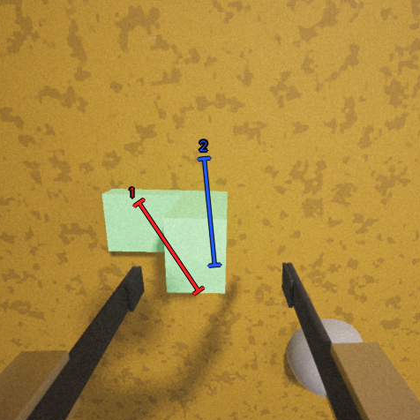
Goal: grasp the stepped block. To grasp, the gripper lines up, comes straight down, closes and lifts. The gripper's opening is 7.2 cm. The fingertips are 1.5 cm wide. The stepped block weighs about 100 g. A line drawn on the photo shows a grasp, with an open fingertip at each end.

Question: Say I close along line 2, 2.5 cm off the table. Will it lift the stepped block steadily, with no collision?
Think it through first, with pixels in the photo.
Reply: Open fingertips: [204, 158] and [214, 265]
Way in: clear.
The fingers overlap it by 3.8 cm from their tips.
Width at the pads: 4.1 cm
Once gripped, the pads press on it head-on.
Weight: about 100 g
Center of mass: [183, 229], 1.8 cm horizontally from the middle of where it's gripped
The pads can hold that.
Answer: Yes.
